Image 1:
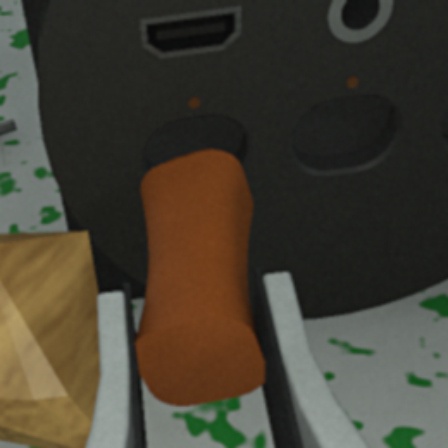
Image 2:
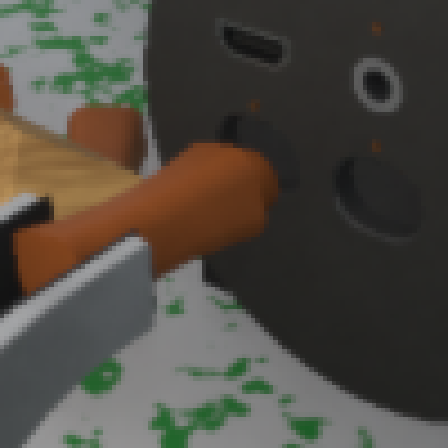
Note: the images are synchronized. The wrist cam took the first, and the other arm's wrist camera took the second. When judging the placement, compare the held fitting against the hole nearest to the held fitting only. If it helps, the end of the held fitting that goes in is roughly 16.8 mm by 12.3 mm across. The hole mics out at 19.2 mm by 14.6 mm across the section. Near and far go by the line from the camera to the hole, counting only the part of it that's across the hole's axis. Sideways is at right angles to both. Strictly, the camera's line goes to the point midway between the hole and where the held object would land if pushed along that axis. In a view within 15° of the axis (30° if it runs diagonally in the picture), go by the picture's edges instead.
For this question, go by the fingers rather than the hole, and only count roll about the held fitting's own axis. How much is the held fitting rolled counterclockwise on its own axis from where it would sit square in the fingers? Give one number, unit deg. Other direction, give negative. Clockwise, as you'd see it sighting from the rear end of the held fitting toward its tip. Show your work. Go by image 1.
Across its tip, its midline runs from [157, 191] to [237, 167]
Square in the fingers, that would run from [155, 182] to [239, 176]
So it's rolled about 15° counterclockwise
So: 15

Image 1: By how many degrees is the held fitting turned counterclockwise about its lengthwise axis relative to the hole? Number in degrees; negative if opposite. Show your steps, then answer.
Across its tip, its midline runs from [157, 191] to [237, 167]
Matched to the hole, that would run from [155, 182] to [239, 176]
So it's rolled about 15° counterclockwise
So: 15

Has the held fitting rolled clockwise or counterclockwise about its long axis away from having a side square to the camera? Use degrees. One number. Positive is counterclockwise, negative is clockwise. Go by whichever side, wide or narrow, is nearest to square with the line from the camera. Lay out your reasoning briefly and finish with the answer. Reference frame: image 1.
Across its tip, its midline runs from [157, 191] to [237, 167]
Square to the camera, that would run from [155, 181] to [239, 177]
So it's rolled about 17° counterclockwise
So: 17

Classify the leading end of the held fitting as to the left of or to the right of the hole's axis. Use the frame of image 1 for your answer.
Left

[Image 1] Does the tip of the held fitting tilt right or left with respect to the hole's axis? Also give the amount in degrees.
6 degrees right

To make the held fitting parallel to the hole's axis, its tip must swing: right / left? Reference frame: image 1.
Left

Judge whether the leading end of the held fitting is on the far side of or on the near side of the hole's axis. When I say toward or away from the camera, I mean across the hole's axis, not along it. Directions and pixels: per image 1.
Far side

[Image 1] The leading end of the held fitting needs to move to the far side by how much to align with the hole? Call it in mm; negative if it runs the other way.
-3.6

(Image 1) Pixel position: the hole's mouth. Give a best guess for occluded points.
[196, 155]

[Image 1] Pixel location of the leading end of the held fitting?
[197, 179]

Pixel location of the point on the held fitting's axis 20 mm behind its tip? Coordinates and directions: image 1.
[198, 249]

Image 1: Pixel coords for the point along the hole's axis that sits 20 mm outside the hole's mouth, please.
[209, 222]

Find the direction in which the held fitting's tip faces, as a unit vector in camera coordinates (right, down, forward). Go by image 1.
[0.05, -0.78, 0.62]

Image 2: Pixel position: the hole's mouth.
[257, 156]

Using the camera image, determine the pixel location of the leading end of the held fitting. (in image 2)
[248, 177]

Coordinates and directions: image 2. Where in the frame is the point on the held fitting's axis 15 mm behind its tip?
[190, 208]

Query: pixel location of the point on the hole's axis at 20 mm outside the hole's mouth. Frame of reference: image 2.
[186, 200]

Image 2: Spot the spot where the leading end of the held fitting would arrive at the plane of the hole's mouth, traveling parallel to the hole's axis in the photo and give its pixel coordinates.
[256, 172]

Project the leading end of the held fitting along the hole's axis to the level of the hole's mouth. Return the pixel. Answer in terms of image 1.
[195, 172]
